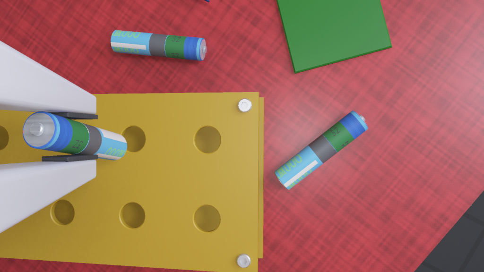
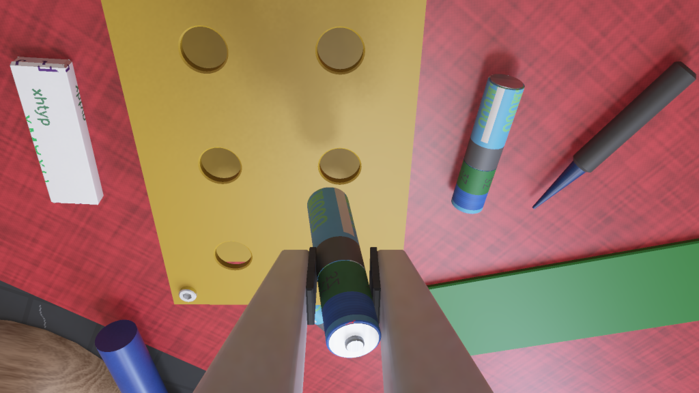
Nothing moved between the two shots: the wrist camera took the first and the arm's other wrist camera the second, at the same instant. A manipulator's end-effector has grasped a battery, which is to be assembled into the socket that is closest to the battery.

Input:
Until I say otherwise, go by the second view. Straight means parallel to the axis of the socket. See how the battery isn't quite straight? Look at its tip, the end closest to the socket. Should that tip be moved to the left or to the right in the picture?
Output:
Right
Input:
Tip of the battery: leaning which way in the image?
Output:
Left
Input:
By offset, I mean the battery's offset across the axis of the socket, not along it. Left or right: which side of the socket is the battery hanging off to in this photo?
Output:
left
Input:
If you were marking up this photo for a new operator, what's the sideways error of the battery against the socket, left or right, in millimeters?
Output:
Left, 3 mm
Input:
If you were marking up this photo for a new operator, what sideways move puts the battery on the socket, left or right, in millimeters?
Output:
Right, 3 mm
